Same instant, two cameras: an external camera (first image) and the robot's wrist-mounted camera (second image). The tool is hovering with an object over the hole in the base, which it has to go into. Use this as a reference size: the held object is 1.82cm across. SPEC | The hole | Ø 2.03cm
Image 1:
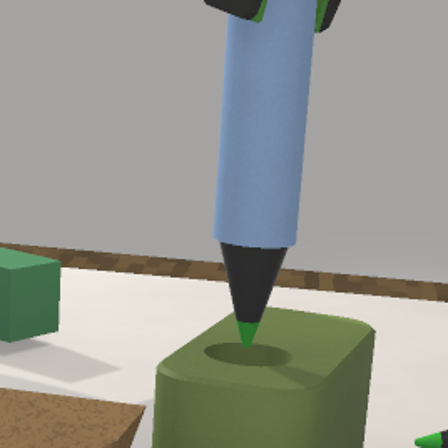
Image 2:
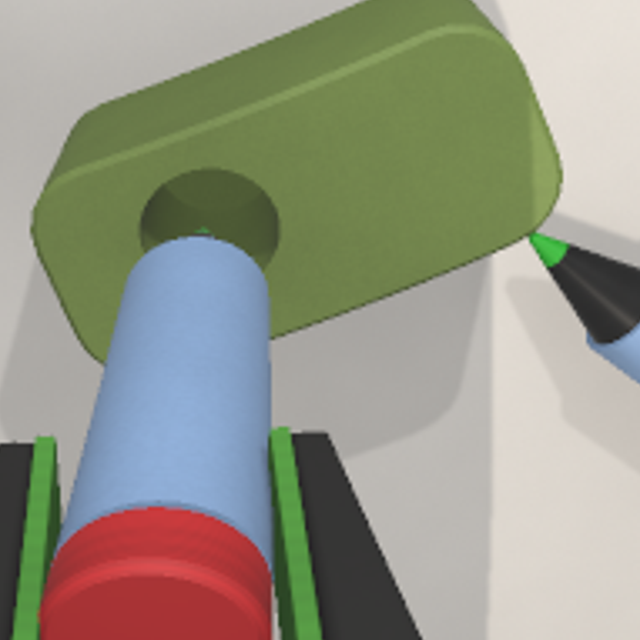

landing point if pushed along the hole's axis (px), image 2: [203, 229]

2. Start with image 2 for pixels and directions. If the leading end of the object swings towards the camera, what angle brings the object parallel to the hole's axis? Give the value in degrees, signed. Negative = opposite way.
0
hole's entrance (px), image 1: [249, 354]
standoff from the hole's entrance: 1.9 mm

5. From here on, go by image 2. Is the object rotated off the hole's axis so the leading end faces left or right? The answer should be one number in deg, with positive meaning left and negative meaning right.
0
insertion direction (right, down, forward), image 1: [-0.09, 0.94, 0.32]
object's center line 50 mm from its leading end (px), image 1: [263, 117]
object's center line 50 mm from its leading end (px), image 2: [185, 393]
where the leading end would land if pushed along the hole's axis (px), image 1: [245, 354]

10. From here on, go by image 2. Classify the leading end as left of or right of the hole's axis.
left

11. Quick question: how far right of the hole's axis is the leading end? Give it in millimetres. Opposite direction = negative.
-0.9
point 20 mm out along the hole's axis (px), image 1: [256, 266]
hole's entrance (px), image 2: [209, 231]
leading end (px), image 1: [246, 346]
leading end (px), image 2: [203, 234]

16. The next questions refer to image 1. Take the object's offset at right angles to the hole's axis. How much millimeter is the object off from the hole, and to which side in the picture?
0.8 mm to the left

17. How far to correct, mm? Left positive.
-0.8 mm
